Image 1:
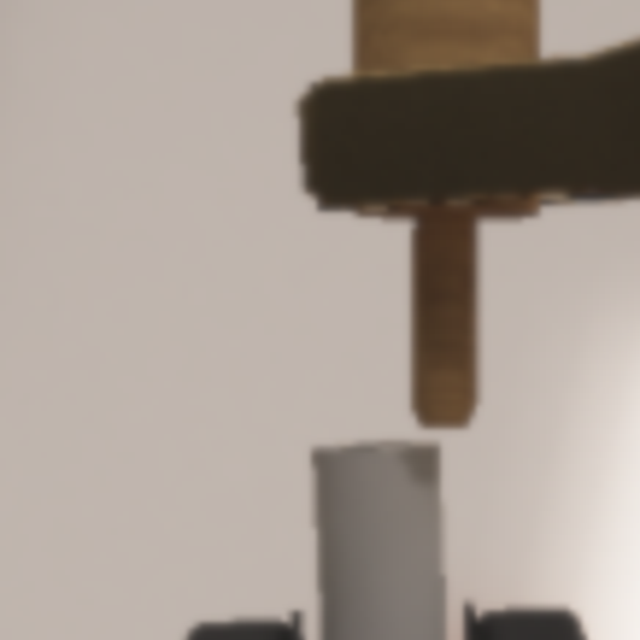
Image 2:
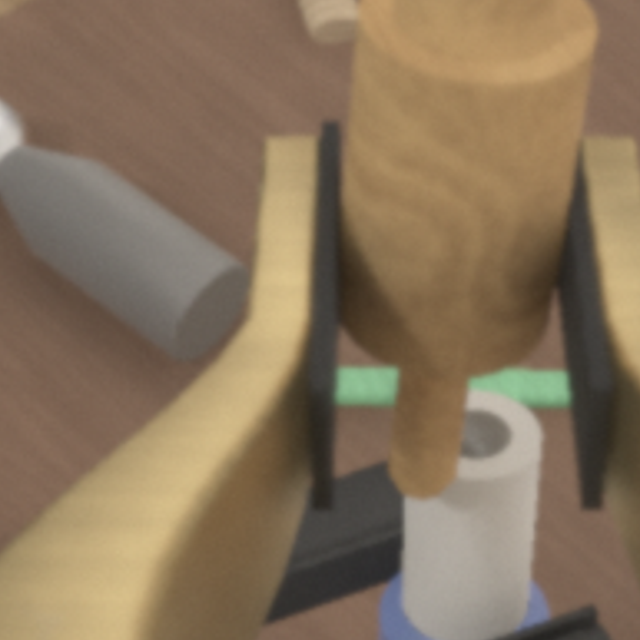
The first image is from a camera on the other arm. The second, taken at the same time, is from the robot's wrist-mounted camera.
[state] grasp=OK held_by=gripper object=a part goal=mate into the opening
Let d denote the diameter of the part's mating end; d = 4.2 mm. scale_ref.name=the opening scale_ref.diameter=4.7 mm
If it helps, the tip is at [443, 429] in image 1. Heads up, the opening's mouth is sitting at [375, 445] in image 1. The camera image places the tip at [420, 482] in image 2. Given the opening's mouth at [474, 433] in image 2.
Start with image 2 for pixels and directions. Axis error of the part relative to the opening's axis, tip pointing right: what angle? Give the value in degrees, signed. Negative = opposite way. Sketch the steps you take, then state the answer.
Tip at [420, 482]
30 mm back along its center line: [472, 61]
If it were straight, that would be at [437, 49]
The difference has a component of 36.0 px right
At about 19.67 px/mm, that's 36.0 / 19.67 = 1.8 mm
Its tail end leans asin(1.8 / 30) = 3° that way, so its tip points left
Answer: -3
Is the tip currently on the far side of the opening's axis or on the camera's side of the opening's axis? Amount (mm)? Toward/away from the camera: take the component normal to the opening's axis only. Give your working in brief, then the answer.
Image 2: tip at [420, 482], opening at [474, 433]
Image 1: tip at [443, 429], opening at [375, 445]
Let g be the gap along the axis, d the offset away from image 2's camera, and s the offset to the right in image 2
s ≈ -3.1 mm
In image 2 it looks -3.1 mm out along the axis: 0.75 g + 0.66 d + 0.01 s = -3.1
In image 1 it looks 4.4 mm across the axis (right is positive): -0.93 d + 0.37 s = 4.4
Solving: g = 1.2 mm, d = -6.0 mm
Answer: camera's side, 6.0 mm
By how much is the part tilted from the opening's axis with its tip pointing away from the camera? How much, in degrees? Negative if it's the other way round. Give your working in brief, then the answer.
If it were straight, the part would be seen about 47° from end-on
It's seen about 45° from end-on
Its tail end leans 47 - 45 = 2° towards the camera, so its tip points away from the camera
Answer: 2
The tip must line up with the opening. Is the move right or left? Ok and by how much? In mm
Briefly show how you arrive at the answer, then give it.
Tip at [420, 482], opening at [474, 433]
Gap along the axis ≈ 1.2 mm
Pushed straight in, it lands at [420, 496]
Its miss has a component of 51.3 px left
Scale that way ≈ 16.35 px/mm
Offset = 51.3 / 16.35 = 3.1 mm
Answer: right, 3.1 mm
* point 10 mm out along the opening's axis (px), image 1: [368, 293]
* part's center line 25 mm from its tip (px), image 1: [446, 38]
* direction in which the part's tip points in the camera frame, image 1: [-0.01, 1.00, 0.08]
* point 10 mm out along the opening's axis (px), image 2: [481, 307]
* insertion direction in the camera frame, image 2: [-0.02, 0.81, 0.58]
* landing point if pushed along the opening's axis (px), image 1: [444, 447]
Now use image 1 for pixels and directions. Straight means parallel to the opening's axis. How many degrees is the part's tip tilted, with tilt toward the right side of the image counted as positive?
-3°
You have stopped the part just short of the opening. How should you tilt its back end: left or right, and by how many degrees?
Left, 3°
